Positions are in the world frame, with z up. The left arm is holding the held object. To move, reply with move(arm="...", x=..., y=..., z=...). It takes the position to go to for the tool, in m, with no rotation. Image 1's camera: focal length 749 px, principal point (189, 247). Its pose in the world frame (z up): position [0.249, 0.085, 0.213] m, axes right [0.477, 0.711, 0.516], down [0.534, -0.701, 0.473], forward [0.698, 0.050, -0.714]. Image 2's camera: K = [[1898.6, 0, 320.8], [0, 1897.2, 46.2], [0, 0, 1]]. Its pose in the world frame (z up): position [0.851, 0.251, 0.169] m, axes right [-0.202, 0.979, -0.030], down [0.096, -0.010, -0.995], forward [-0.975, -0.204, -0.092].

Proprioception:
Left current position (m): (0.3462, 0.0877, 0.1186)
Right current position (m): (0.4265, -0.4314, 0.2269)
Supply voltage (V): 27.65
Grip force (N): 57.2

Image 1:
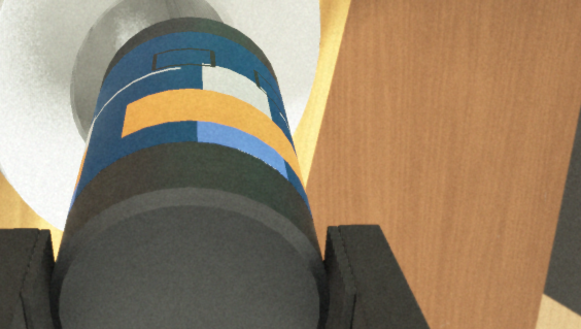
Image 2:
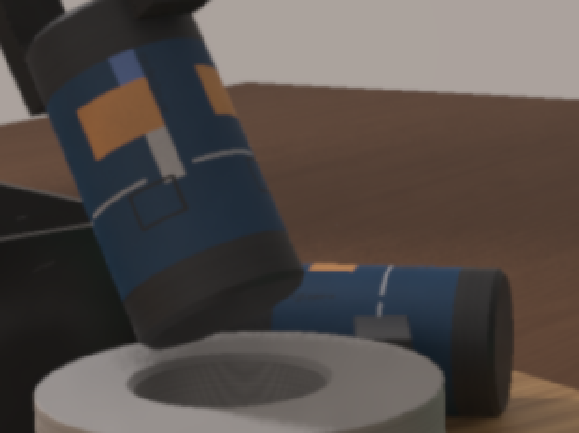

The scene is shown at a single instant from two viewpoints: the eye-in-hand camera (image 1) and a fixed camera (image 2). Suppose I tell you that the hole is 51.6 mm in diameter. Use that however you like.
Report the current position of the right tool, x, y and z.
(0.4265, -0.4314, 0.2269)

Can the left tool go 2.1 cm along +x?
move(arm="left", x=0.3672, y=0.0877, z=0.1186)
